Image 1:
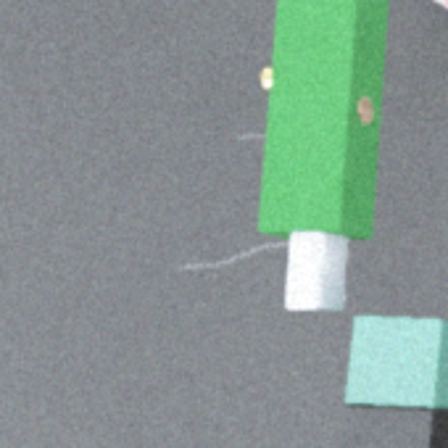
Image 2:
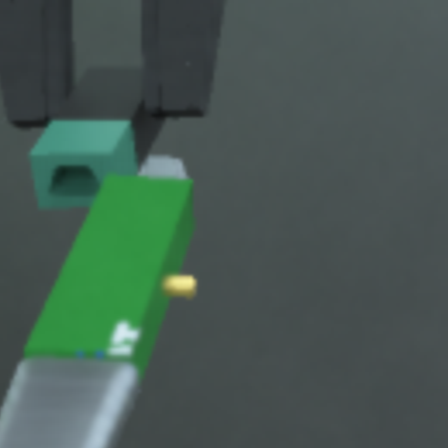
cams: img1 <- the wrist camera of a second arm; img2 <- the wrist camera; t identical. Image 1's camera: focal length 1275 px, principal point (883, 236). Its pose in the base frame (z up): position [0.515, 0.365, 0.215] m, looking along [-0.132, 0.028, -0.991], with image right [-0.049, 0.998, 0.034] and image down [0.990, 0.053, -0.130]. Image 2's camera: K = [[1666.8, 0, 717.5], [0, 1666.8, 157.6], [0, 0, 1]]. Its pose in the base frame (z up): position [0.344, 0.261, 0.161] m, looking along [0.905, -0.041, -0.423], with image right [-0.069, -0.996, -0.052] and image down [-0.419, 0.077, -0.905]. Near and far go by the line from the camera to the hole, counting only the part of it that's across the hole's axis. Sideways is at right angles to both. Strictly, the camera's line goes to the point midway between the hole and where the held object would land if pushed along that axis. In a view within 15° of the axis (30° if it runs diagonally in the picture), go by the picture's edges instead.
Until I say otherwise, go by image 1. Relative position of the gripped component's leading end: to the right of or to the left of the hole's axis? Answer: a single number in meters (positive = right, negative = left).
-0.0094
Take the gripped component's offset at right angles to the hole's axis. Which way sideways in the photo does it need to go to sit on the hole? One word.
right
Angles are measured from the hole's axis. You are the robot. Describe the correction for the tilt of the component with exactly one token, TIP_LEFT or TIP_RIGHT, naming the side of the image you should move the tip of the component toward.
TIP_LEFT
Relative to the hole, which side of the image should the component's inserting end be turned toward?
Left
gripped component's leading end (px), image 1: (310, 309)
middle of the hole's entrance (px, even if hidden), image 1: (411, 320)
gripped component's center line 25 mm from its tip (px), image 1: (329, 64)
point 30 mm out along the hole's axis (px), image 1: (442, 29)
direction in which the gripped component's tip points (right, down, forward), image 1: [-0.01, 0.99, -0.16]
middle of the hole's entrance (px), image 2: (74, 180)
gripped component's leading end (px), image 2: (163, 170)
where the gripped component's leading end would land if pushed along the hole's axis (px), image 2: (165, 168)
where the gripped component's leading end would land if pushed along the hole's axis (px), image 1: (309, 315)
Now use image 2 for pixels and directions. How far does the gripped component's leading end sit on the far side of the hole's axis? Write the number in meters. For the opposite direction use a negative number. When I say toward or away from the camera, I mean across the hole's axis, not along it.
-0.0063
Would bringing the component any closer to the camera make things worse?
Yes
